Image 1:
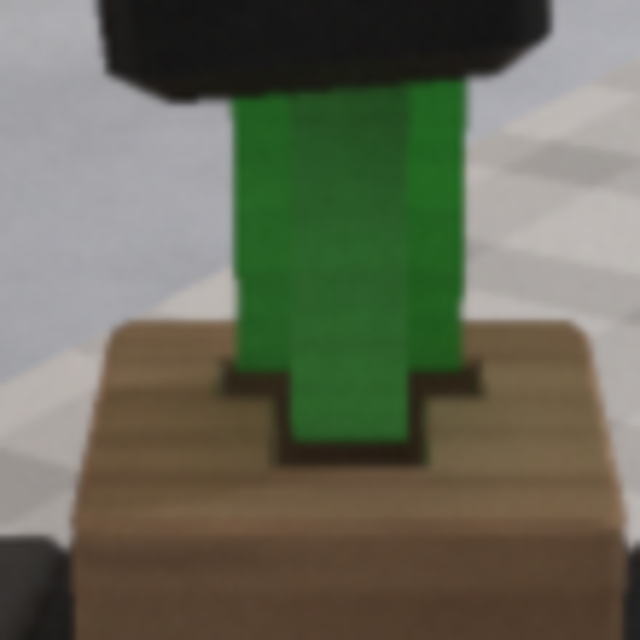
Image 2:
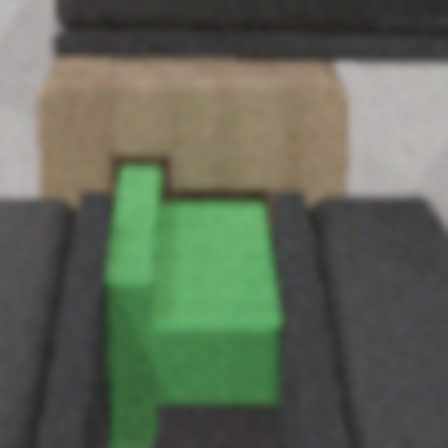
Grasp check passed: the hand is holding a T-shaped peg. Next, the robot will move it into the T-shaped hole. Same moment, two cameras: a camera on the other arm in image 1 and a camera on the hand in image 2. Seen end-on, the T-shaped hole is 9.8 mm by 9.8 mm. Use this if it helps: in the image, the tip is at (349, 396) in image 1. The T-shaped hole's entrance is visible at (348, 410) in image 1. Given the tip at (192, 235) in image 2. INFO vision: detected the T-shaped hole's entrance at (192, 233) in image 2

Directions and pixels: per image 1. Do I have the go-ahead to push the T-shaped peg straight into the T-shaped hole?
Yes. It's lined up and straight, so push it straight in.
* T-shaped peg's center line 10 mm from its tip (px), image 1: (349, 140)
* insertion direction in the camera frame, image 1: [0.00, 0.92, 0.40]
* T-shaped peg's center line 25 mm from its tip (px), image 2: (193, 349)
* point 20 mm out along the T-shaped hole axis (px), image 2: (193, 320)
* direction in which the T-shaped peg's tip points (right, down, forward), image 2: [0.03, -0.18, 0.98]
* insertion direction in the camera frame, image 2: [0.03, -0.18, 0.98]
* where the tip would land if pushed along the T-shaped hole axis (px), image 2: (192, 233)
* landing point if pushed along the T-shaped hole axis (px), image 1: (349, 410)
